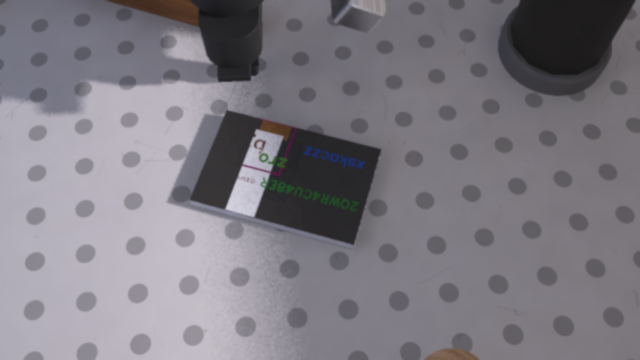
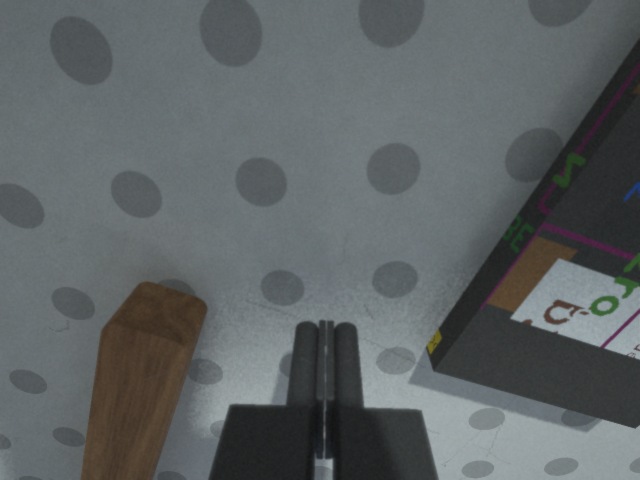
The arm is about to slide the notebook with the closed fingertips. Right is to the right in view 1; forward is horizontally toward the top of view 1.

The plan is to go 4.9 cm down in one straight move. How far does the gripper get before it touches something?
About 1.8 cm
